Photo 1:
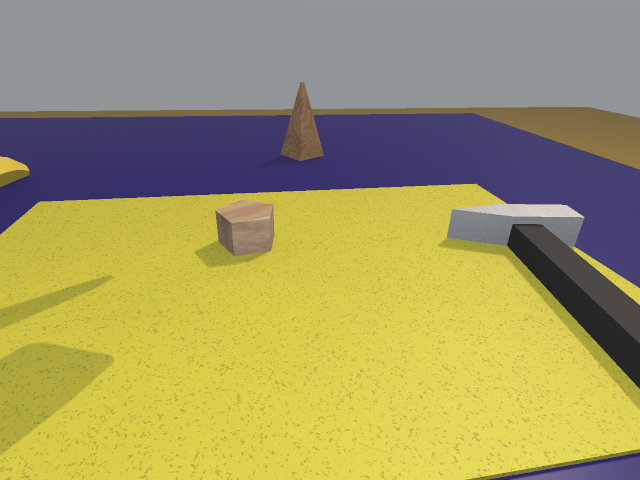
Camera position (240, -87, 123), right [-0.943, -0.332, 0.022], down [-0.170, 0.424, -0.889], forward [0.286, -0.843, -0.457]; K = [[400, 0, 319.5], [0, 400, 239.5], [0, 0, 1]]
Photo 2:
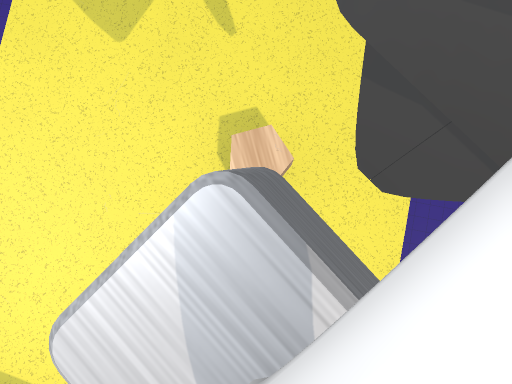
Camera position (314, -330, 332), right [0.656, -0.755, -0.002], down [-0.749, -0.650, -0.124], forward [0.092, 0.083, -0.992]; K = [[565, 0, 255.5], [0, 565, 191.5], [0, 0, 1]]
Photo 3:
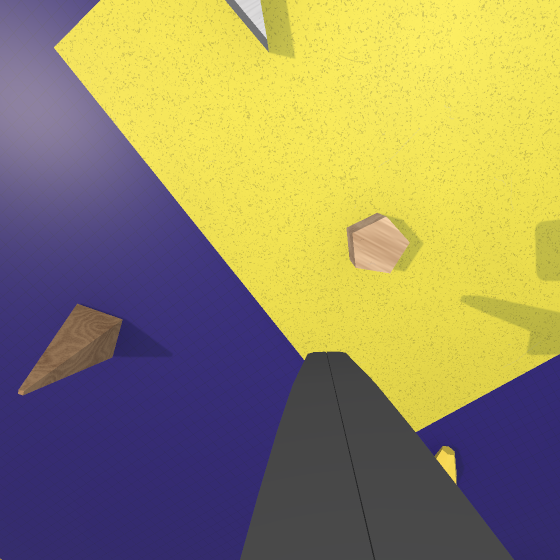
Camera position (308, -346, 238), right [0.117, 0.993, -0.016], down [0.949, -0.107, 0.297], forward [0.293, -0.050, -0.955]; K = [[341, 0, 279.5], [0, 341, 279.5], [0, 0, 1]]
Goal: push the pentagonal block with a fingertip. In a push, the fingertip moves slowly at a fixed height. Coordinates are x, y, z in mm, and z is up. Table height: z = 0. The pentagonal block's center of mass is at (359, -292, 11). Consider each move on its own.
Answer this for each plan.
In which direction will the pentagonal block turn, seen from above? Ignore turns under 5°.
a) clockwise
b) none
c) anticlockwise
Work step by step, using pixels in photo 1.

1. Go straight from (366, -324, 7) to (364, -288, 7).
Center of mass: (247, 226)
Path: (261, 213) to (237, 234)
Looking along the push, its line passes 6 mm right of the center of mass.
Pushing on the right turns it counterclockwise.
Answer: c

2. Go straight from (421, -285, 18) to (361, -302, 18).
Center of mass: (247, 226)
Path: (158, 206) to (251, 210)
Looking along the push, its line passes 10 mm left of the center of mass.
Pushing on the left turns it clockwise.
Answer: a

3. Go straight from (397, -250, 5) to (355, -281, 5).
Center of mass: (247, 226)
Path: (155, 254) to (245, 243)
Looking along the push, its line passes 11 mm right of the center of mass.
Pushing on the right turns it counterclockwise.
Answer: c

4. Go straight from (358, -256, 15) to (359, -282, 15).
Center of mass: (247, 226)
Path: (217, 247) to (239, 227)
The line of the push goes through the center of mass.
That leaves almost no lever to turn it.
Answer: b
